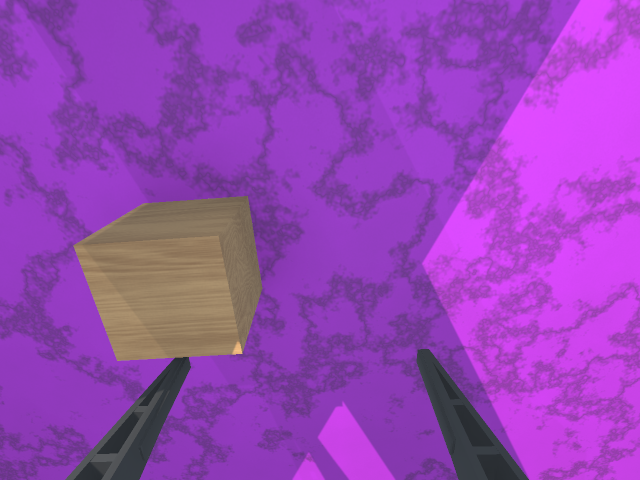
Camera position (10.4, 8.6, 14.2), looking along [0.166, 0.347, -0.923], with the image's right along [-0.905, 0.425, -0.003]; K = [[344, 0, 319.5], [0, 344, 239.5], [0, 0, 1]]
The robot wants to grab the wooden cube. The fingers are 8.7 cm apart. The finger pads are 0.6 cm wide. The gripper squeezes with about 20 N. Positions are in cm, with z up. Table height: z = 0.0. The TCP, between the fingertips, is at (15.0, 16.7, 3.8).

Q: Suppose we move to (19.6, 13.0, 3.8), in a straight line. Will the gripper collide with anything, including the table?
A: Yes.

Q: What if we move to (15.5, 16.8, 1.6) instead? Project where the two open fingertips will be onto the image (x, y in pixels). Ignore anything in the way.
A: (197, 331) and (392, 326)

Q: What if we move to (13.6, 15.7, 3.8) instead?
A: (206, 328) and (443, 322)
